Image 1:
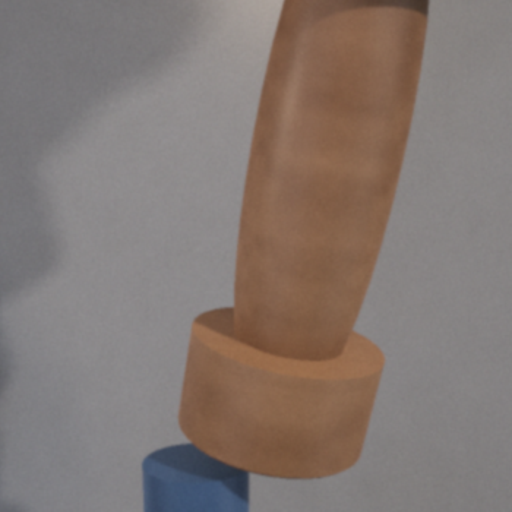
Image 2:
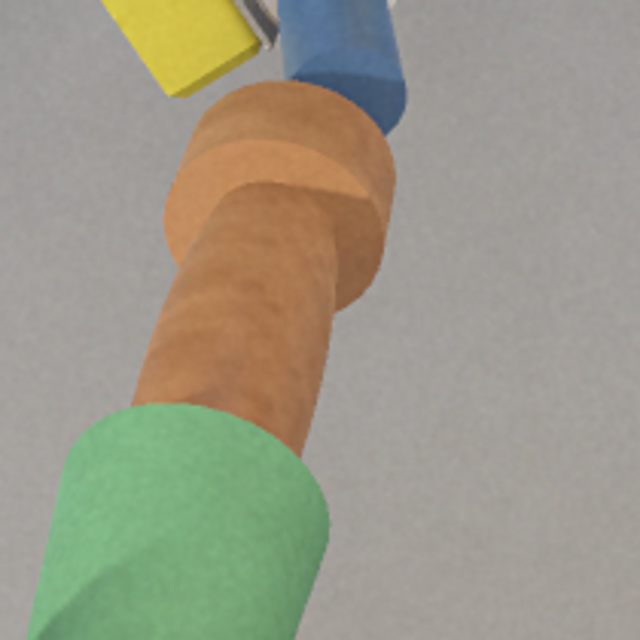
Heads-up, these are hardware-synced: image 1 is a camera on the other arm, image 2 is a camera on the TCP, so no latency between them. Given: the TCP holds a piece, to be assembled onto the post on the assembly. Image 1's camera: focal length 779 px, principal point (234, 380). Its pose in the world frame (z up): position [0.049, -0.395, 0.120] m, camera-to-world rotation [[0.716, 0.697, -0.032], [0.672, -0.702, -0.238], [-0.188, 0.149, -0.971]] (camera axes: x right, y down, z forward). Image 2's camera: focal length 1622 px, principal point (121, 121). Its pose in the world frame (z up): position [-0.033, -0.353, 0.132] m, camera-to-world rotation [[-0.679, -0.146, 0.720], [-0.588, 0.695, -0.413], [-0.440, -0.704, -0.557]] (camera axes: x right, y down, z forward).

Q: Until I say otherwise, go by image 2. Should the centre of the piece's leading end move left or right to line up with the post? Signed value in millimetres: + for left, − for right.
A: -5
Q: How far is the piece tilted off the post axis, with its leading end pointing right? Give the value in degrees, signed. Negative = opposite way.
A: 11
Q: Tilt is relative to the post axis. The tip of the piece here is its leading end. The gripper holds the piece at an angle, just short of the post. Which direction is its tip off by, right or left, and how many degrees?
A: Right, 11 degrees
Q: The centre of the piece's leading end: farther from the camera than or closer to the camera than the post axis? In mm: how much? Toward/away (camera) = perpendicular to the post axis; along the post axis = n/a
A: farther, 5 mm
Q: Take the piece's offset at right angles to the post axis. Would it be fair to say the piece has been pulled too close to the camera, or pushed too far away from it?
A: pushed
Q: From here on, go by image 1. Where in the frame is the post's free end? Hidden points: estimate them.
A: (196, 461)
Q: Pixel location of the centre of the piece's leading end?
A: (269, 432)
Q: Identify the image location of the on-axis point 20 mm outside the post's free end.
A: (192, 239)
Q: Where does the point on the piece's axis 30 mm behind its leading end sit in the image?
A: (339, 90)
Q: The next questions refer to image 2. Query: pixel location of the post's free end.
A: (346, 99)
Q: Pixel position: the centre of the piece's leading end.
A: (290, 169)
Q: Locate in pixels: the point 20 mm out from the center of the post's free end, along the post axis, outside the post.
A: (368, 245)
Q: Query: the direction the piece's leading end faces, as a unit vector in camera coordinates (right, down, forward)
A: [0.24, -0.51, 0.82]
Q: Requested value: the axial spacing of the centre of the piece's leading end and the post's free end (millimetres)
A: 2 mm
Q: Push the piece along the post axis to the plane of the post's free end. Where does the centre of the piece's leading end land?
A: (289, 155)
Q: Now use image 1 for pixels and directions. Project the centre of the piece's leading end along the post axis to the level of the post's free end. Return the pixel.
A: (269, 454)
